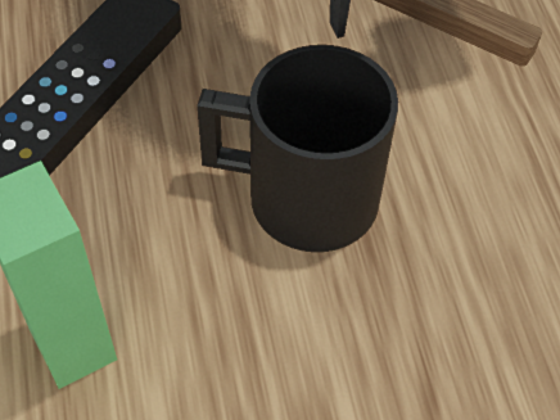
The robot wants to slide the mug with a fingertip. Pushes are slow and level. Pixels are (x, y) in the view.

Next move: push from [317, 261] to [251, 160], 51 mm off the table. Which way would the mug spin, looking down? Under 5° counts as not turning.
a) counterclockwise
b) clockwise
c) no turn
b
